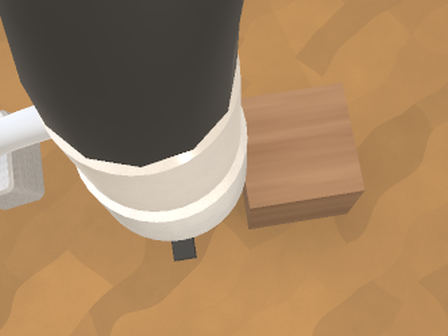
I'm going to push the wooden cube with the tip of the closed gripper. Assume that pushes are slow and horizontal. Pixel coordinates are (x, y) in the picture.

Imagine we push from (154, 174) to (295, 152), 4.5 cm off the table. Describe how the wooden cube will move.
It slides along with almost no turn.
